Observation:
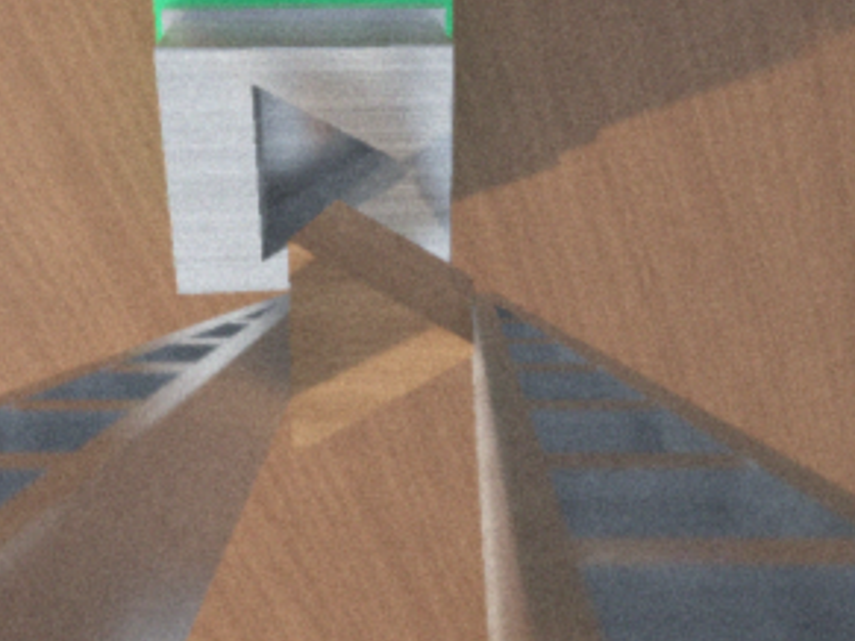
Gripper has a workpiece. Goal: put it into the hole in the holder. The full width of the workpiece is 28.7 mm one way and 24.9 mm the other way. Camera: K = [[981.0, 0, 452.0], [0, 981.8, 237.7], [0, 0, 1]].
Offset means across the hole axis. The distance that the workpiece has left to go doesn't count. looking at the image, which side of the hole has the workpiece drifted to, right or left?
right

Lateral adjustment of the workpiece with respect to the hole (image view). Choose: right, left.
Left

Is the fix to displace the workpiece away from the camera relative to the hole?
No

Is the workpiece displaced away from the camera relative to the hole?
Yes

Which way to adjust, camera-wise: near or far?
Near.

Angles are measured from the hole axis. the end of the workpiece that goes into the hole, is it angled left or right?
right

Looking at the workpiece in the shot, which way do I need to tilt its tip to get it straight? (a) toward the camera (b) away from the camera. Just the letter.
a

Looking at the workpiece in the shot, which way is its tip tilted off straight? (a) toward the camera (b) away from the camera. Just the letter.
b

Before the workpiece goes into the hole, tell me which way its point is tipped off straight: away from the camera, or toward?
Away
